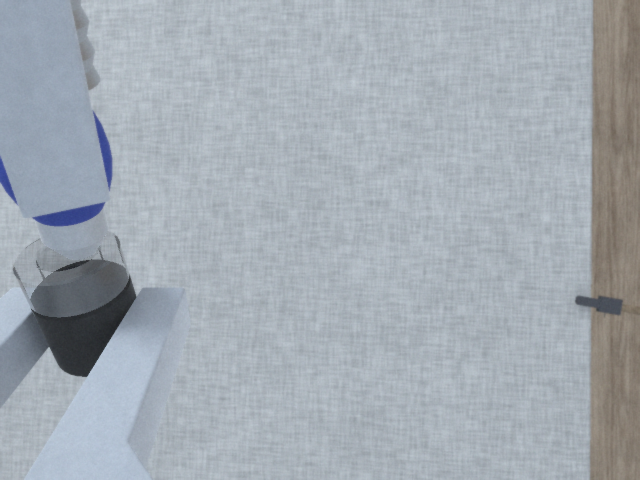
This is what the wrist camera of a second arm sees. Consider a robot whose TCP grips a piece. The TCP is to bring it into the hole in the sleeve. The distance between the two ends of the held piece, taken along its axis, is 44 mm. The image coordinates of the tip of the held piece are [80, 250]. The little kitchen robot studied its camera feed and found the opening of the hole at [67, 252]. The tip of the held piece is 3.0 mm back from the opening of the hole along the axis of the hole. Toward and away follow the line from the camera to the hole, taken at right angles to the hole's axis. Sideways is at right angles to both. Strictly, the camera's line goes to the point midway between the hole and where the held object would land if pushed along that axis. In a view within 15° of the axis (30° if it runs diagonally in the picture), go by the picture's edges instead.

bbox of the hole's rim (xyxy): [35, 236, 98, 270]
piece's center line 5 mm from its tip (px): [73, 225]
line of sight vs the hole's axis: 59 deg
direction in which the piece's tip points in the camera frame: [-0.08, 0.81, 0.59]
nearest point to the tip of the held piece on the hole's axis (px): [62, 238]
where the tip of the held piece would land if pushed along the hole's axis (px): [85, 264]
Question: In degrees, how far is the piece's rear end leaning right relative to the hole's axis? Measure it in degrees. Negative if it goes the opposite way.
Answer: 3
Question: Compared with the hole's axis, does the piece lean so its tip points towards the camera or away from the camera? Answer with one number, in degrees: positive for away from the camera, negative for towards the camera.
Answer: 3
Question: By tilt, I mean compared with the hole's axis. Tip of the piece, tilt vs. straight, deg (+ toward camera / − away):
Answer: -3°
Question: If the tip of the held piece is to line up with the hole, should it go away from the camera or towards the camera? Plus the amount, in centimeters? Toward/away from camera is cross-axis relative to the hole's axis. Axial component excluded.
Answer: away, 0.56 cm
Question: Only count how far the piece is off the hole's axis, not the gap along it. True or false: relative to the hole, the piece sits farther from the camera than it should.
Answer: False
